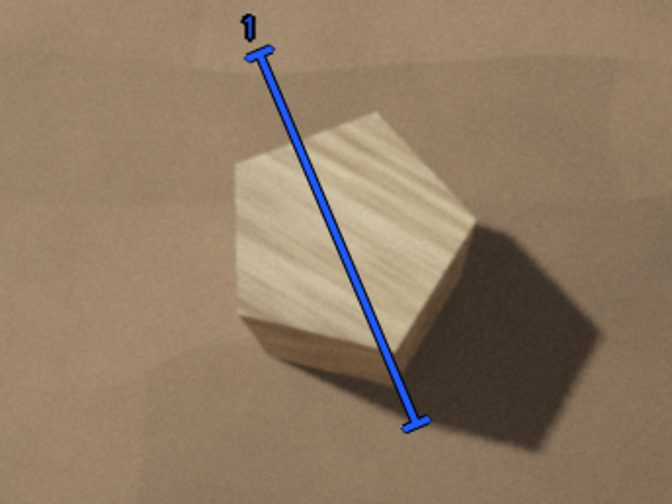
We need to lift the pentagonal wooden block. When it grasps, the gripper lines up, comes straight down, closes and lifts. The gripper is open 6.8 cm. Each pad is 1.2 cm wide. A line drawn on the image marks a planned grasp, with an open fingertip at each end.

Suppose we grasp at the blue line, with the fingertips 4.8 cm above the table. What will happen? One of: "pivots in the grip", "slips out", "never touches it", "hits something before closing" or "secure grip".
never touches it
